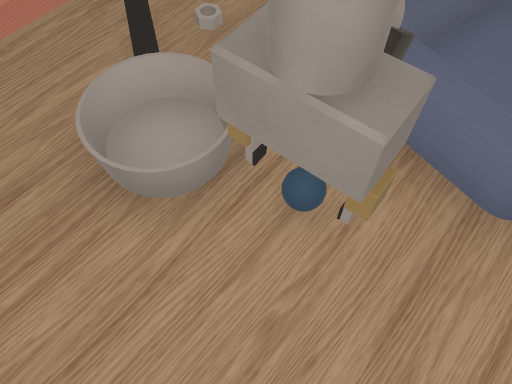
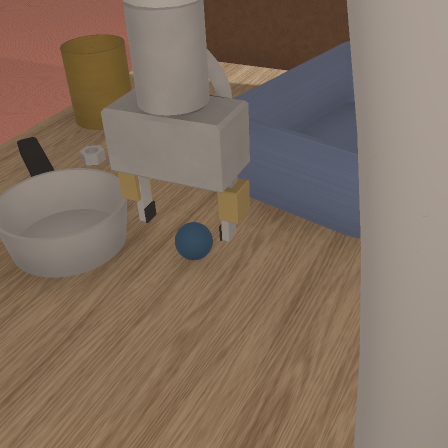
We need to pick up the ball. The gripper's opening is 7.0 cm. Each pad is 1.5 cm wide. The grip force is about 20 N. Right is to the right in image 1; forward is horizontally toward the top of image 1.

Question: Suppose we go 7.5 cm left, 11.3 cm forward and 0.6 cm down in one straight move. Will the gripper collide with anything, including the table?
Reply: Yes
